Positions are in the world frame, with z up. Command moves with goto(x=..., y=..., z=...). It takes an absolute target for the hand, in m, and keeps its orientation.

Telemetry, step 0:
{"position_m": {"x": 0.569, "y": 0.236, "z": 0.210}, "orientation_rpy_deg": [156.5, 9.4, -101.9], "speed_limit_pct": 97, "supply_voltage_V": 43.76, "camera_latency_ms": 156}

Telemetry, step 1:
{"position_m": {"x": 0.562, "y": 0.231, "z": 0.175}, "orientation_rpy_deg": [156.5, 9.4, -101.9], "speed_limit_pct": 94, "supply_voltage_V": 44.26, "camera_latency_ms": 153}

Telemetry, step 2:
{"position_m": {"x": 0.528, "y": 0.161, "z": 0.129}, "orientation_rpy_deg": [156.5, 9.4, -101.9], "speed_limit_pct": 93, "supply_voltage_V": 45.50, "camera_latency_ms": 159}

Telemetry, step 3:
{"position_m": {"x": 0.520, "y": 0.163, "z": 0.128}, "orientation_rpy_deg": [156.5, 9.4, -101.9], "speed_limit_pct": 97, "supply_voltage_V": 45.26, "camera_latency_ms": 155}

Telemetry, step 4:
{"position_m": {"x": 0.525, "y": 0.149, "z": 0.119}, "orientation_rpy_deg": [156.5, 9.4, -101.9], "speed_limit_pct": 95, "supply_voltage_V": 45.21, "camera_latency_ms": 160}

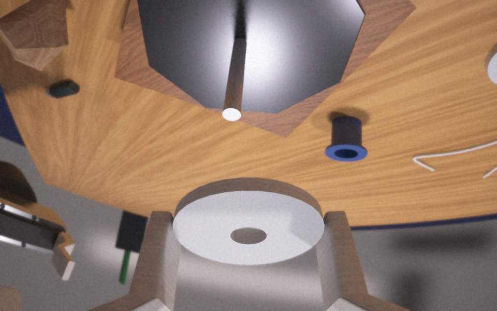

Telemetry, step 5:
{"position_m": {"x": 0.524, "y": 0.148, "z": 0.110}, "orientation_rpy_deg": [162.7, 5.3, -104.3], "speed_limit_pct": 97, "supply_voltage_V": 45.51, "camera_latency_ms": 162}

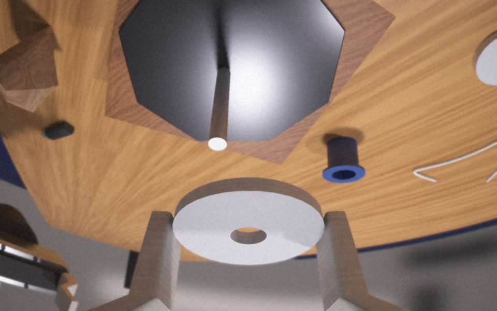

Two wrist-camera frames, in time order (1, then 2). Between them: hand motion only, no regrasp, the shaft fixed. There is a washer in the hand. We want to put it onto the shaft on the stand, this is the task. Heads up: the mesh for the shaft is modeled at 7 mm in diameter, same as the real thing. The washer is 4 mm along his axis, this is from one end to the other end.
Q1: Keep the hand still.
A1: goto(x=0.524, y=0.148, z=0.110)

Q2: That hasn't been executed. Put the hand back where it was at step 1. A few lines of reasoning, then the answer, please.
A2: Now at {"x": 0.524, "y": 0.148, "z": 0.110}
Move by {"x": 0.038, "y": 0.083, "z": 0.065}
x: 0.524 + 0.038 = 0.562
y: 0.148 + 0.083 = 0.231
z: 0.110 + 0.065 = 0.175
Answer: goto(x=0.562, y=0.231, z=0.175)
